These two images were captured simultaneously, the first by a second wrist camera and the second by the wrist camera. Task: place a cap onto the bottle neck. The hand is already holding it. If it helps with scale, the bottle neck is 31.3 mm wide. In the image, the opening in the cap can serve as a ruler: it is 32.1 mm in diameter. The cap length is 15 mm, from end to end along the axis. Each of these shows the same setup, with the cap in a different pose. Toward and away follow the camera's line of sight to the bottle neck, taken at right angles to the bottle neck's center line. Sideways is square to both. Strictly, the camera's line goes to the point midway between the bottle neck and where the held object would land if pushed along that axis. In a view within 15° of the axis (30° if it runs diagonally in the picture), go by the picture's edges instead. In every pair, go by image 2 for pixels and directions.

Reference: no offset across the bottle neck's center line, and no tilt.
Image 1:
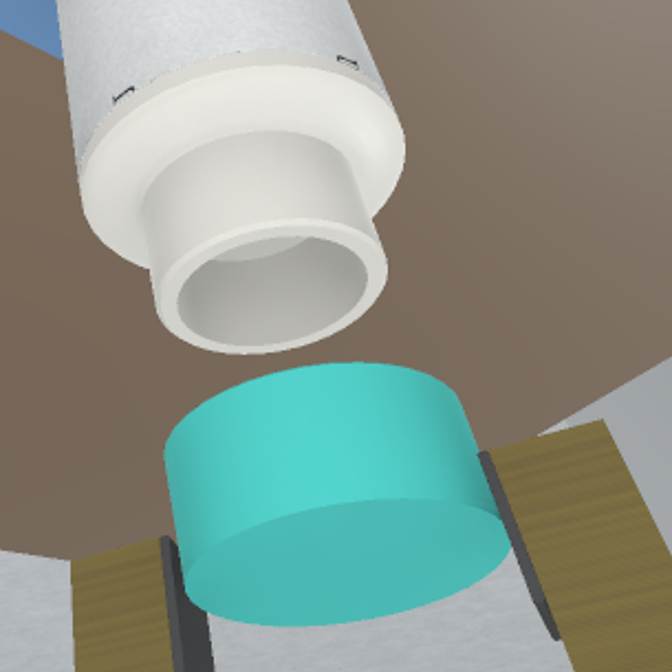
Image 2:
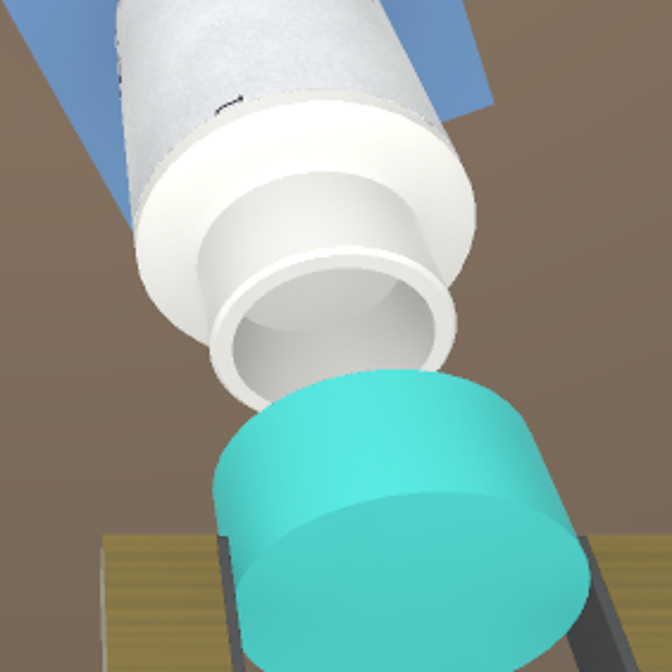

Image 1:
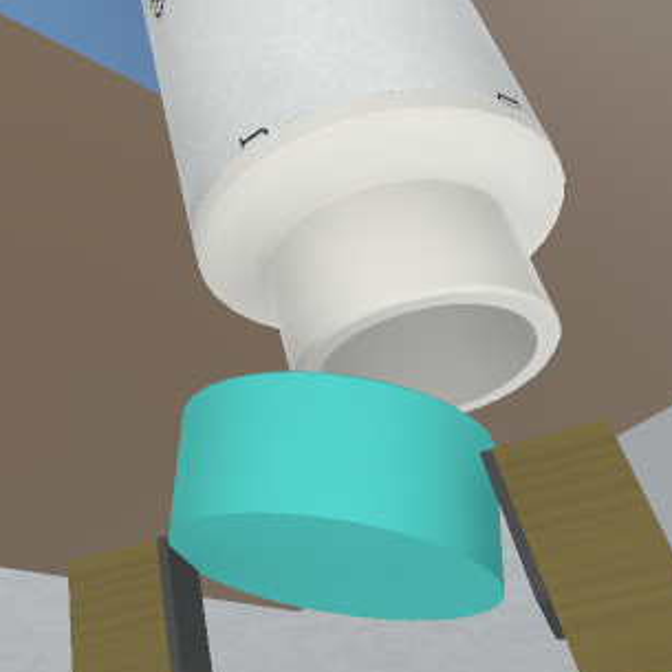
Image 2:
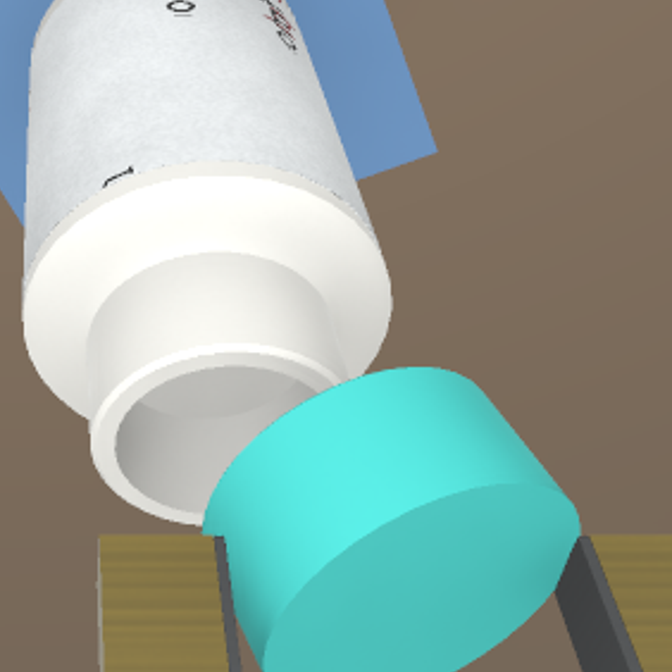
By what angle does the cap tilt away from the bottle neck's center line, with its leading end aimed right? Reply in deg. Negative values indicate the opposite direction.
-16

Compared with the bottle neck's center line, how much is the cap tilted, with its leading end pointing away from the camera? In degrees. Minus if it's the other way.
-5

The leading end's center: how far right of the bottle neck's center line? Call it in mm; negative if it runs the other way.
12.7
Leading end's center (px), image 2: (348, 481)
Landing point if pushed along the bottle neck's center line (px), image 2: (338, 443)

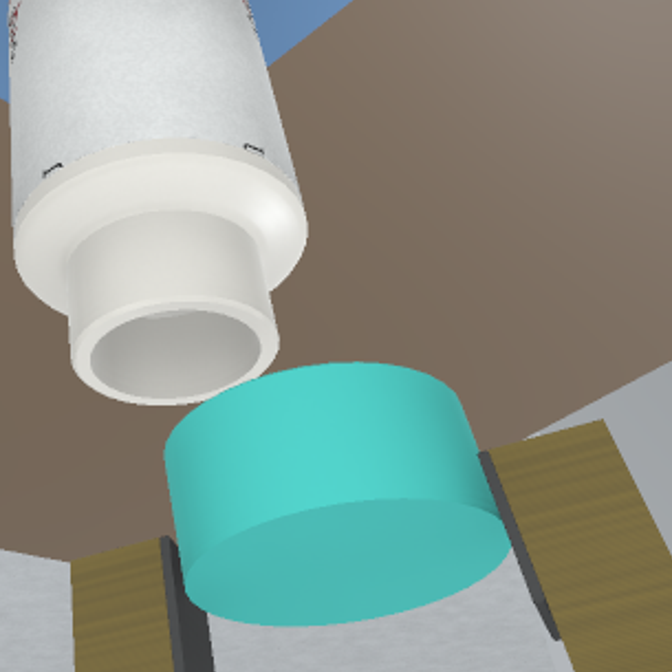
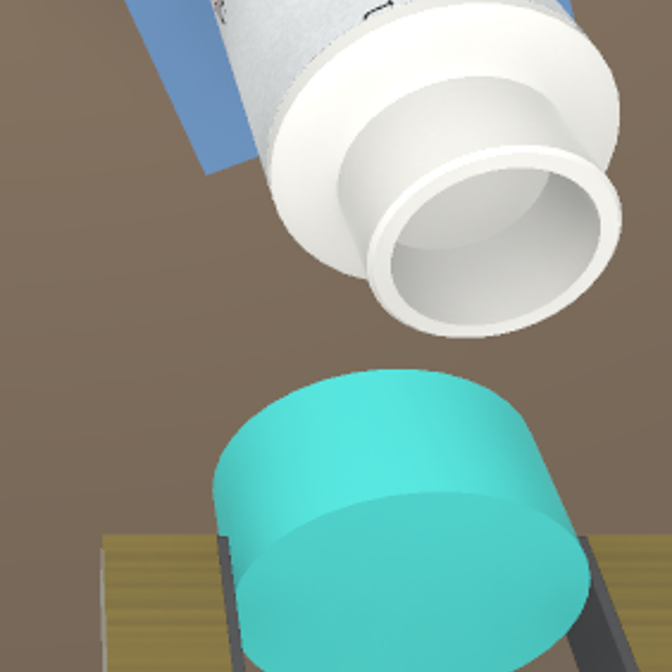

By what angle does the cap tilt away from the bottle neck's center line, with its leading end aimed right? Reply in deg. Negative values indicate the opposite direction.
2

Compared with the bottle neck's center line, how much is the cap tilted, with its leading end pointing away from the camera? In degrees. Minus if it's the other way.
1

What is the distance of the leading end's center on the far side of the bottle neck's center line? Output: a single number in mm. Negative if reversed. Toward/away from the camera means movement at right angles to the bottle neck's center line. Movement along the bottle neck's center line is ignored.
2.7

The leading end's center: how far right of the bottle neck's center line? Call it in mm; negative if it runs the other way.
-23.3
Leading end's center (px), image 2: (371, 478)
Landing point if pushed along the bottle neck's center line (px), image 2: (322, 328)
